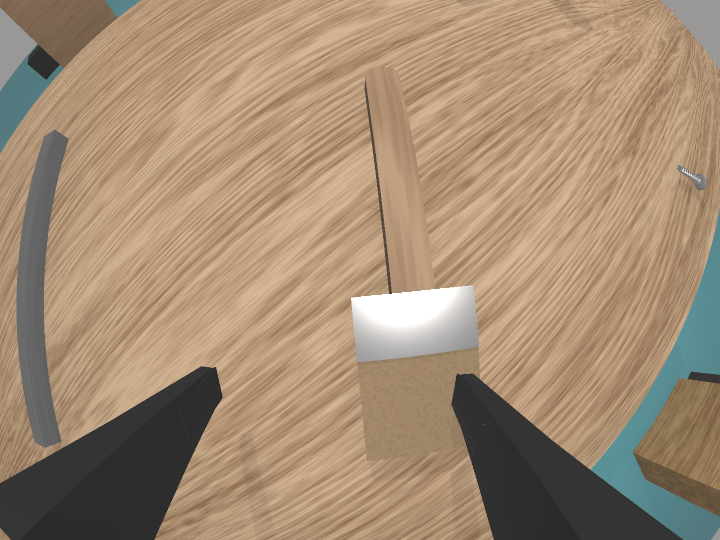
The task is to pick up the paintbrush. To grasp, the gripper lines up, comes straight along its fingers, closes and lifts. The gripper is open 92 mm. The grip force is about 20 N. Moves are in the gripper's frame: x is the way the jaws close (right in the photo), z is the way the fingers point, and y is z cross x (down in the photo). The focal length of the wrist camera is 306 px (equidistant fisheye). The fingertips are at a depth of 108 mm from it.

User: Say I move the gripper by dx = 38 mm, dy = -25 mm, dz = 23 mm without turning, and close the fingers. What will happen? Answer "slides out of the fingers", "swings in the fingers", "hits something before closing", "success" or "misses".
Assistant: success

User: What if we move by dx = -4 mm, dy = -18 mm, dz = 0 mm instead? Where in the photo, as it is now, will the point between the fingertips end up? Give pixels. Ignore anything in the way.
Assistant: (321, 349)

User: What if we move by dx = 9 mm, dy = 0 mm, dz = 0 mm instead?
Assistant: (356, 392)
